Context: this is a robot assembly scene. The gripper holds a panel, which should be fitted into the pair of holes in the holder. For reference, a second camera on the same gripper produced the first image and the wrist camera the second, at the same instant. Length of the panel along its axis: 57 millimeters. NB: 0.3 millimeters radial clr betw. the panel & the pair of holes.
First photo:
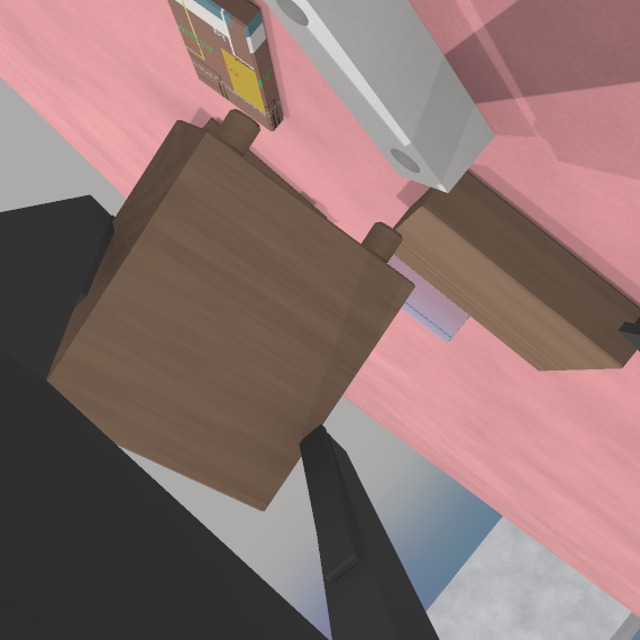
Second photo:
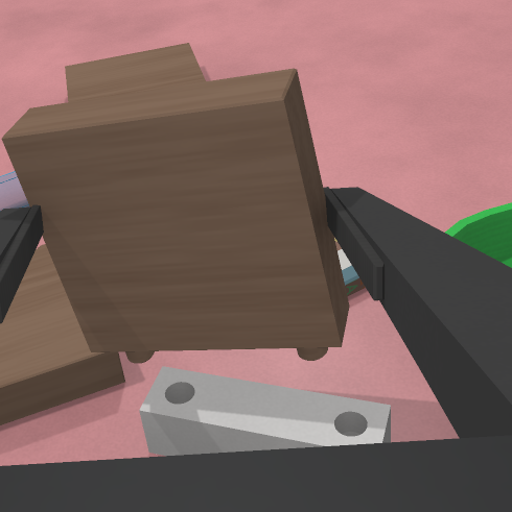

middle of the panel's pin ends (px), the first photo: [323, 176]
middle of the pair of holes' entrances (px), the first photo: [352, 91]
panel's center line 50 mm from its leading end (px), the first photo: [166, 416]
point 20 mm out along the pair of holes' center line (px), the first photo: [277, 182]
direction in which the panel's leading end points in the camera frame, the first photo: [0.55, -0.83, -0.07]
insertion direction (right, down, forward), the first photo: [0.64, -0.77, 0.03]
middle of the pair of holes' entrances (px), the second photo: [262, 407]
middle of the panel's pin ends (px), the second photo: [224, 354]
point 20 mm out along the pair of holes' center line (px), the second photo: [253, 336]
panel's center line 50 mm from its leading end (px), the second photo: [154, 138]
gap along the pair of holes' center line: 13.2 mm
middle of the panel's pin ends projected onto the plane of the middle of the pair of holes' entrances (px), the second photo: [230, 400]
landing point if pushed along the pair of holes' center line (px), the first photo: [371, 118]

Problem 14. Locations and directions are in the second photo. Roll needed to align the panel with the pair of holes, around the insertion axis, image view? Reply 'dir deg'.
cw 5

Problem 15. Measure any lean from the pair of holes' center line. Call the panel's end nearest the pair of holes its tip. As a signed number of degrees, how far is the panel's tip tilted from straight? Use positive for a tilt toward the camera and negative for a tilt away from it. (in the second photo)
+4°

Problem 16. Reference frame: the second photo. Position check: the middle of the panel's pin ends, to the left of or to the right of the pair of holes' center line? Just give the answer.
left

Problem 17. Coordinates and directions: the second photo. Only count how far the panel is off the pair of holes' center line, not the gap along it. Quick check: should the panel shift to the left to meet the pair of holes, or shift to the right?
It should shift to the right.

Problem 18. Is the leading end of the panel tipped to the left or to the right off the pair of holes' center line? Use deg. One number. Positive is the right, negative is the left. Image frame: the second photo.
8

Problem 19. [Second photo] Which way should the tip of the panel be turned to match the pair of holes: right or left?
Left

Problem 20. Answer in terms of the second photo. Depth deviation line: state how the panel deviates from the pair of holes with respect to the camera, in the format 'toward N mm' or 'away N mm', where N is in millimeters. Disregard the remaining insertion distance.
away 3.2 mm

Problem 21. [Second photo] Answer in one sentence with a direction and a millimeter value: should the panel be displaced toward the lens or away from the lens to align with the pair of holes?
It should be displaced 3.2 mm toward the lens.

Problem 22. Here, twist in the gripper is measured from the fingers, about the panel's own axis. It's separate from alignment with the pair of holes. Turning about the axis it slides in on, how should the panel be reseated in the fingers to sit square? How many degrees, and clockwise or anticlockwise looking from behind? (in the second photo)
19 degrees anticlockwise

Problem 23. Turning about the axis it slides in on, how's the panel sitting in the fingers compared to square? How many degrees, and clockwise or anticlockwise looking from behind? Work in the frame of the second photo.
19 degrees clockwise

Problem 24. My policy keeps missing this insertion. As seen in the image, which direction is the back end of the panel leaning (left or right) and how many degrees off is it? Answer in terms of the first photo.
Right, 6 degrees
